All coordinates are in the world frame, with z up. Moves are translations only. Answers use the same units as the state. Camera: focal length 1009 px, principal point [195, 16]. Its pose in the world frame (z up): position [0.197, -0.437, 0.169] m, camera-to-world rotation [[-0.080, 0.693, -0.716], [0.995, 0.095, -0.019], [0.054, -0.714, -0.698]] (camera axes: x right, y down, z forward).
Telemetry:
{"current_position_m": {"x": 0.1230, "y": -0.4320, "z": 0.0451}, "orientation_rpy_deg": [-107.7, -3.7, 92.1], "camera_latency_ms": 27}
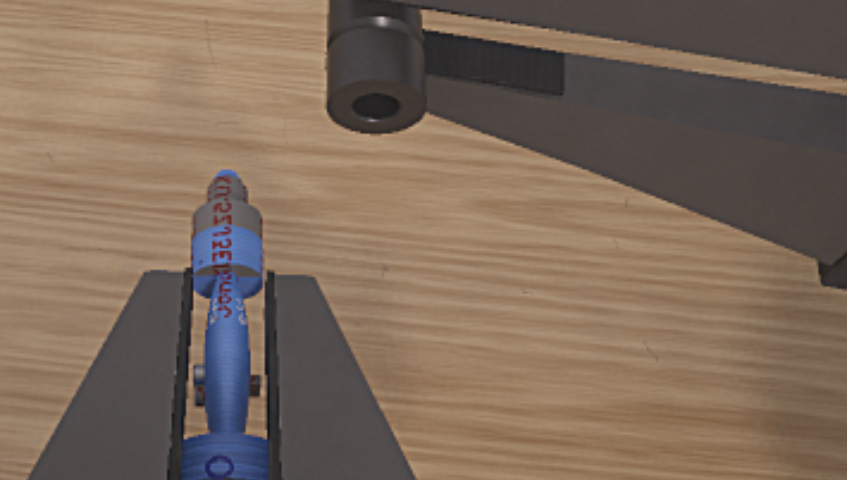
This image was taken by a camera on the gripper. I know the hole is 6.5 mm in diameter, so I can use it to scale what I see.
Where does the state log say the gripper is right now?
{"x": 0.1230, "y": -0.4320, "z": 0.0451}
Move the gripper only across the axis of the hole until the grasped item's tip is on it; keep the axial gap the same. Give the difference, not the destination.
{"x": 0.0025, "y": 0.0191, "z": 0.0176}
